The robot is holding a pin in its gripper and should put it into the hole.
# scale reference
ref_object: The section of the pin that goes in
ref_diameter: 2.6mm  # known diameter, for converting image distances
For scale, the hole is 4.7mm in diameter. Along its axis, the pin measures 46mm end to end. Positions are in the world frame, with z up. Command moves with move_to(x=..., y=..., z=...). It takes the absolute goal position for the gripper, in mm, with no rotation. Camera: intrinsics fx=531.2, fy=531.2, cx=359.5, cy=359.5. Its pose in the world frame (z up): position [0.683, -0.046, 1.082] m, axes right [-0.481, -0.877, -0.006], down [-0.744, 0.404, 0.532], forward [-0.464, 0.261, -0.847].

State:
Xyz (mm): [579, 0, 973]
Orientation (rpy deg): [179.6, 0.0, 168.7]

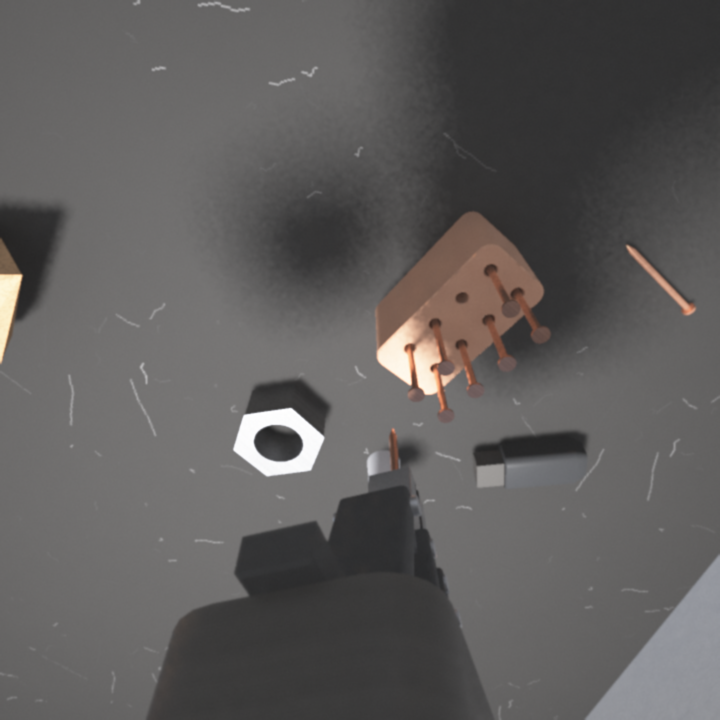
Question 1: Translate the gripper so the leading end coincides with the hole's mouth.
move_to(x=592, y=-37, z=934)
